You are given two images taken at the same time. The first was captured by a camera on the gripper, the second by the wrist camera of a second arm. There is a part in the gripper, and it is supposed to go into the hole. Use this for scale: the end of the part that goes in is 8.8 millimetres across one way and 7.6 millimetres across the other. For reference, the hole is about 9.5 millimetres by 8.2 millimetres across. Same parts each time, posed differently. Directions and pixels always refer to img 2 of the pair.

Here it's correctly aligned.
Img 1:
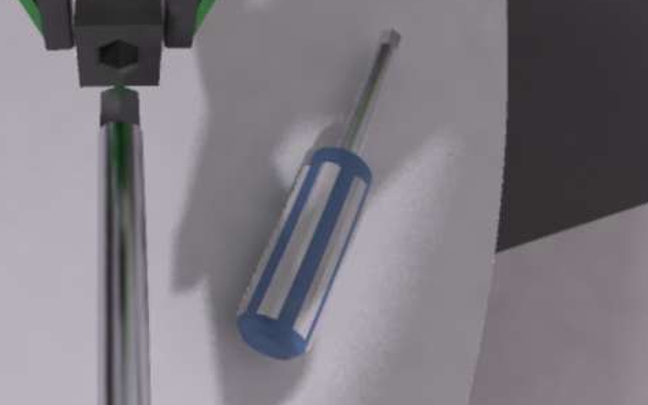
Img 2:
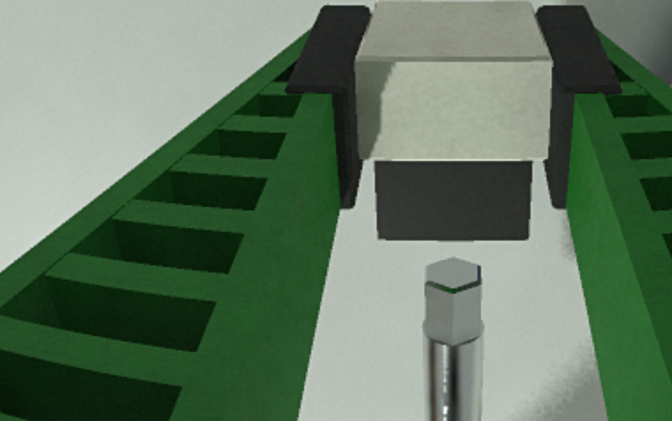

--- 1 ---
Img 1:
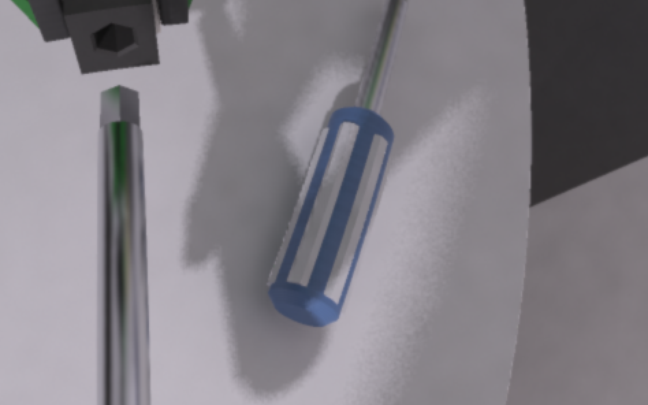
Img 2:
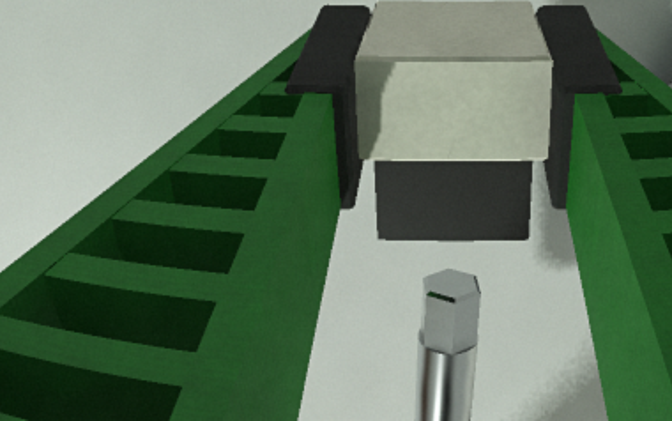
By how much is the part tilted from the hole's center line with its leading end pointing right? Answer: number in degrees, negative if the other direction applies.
3
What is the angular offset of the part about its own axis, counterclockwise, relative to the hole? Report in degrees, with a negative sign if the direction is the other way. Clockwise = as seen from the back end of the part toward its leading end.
-7
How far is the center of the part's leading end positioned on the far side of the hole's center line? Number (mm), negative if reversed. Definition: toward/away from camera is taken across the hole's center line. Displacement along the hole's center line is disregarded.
1.8
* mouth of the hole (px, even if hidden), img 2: (453, 200)

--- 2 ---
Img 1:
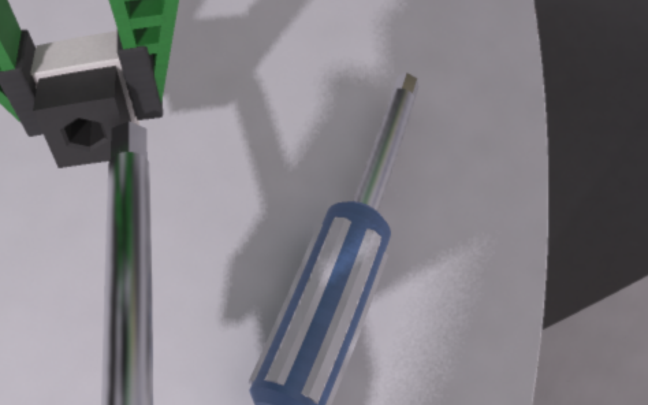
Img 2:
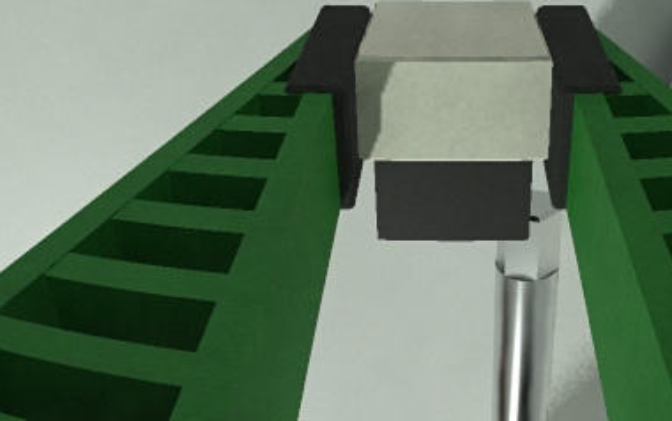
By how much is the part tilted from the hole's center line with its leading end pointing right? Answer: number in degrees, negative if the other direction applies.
-1
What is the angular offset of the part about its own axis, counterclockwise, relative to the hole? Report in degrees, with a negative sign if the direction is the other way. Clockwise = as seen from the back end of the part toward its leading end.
-11
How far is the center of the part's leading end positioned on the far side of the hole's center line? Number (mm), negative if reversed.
1.3
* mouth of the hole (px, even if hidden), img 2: (453, 200)

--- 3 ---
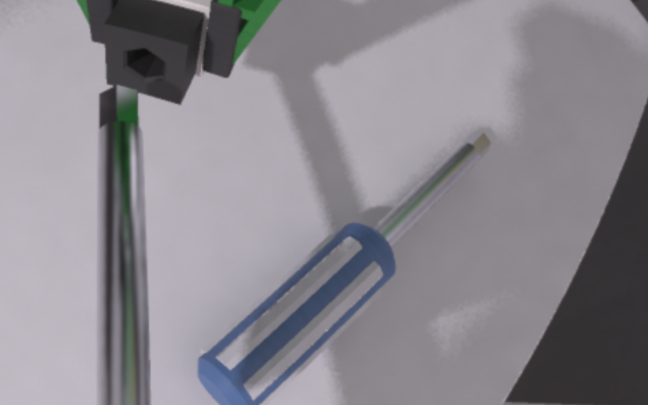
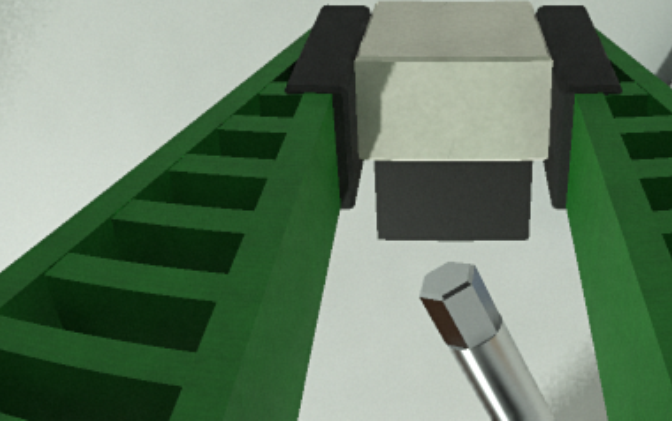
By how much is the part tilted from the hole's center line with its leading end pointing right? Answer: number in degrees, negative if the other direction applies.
-22
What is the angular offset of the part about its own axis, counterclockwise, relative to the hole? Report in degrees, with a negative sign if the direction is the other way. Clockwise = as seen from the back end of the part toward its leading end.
7
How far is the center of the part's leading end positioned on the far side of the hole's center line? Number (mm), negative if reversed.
-1.4
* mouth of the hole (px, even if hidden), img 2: (453, 200)

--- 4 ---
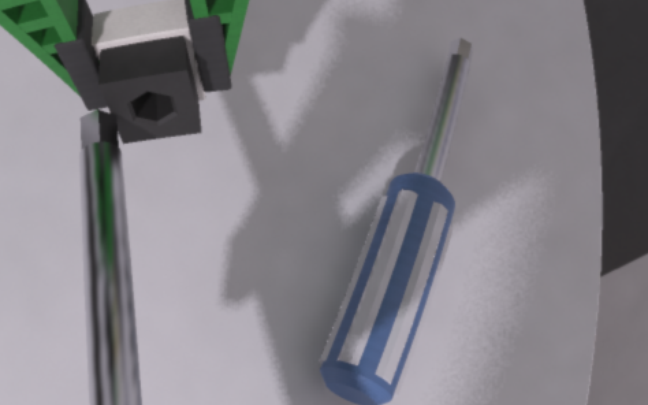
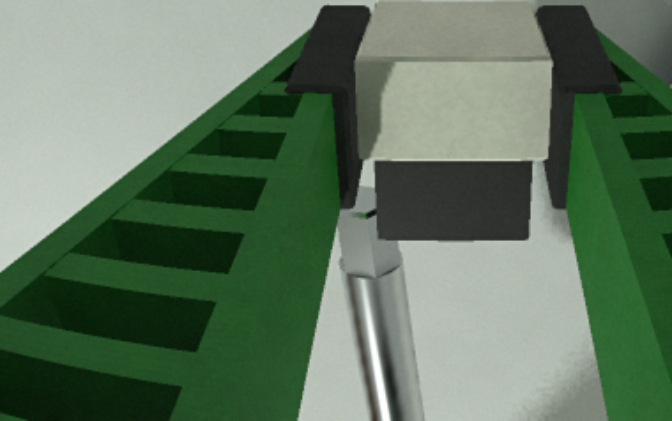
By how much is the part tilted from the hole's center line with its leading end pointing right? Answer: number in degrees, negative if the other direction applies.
-4
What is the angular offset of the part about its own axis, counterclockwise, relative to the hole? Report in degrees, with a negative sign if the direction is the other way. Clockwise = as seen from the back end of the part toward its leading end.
-14
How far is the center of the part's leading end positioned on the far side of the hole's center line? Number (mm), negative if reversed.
1.5
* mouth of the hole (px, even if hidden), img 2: (453, 200)

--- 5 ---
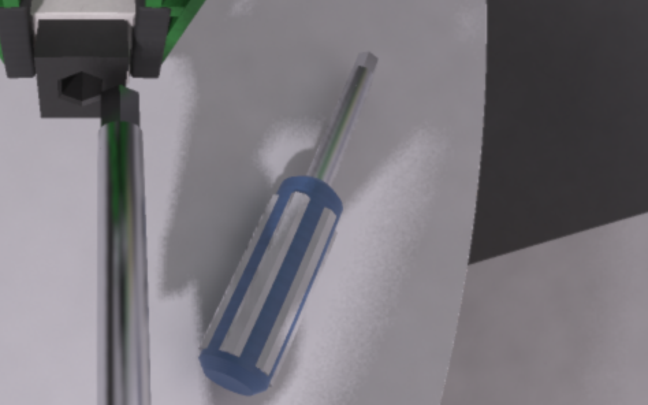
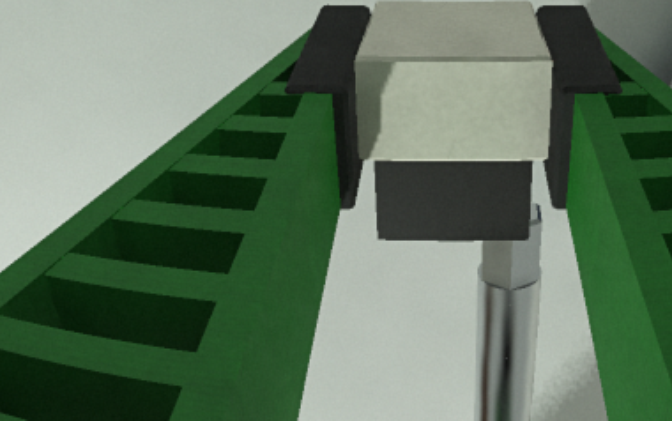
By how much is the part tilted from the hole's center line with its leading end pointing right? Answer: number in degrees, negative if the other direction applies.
0
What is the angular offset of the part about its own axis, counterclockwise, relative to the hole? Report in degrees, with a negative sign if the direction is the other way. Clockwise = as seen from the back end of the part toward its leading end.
2
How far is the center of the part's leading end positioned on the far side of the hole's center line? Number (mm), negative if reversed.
0.5
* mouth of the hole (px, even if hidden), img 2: (453, 200)
